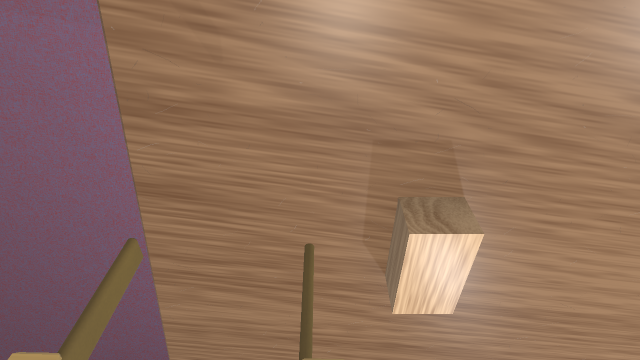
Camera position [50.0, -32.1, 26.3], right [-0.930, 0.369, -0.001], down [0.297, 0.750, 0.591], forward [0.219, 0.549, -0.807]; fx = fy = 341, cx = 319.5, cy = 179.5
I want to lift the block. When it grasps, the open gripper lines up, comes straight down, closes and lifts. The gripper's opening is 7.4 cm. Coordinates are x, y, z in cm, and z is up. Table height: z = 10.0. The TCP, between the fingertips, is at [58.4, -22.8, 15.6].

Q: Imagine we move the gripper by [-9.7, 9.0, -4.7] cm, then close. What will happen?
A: It's held firmly, and lifts cleanly.

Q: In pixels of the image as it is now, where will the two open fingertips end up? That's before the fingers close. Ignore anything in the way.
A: [386, 243] and [498, 247]

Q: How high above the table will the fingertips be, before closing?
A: 0.9 cm

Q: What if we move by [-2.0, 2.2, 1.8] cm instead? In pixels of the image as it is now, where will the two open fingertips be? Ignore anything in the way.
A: [195, 298] and [364, 303]

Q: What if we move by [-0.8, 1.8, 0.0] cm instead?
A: [180, 266] and [334, 271]

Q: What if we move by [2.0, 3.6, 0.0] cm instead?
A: [156, 300] and [297, 304]

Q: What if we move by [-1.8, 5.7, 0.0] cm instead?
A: [238, 307] and [376, 311]
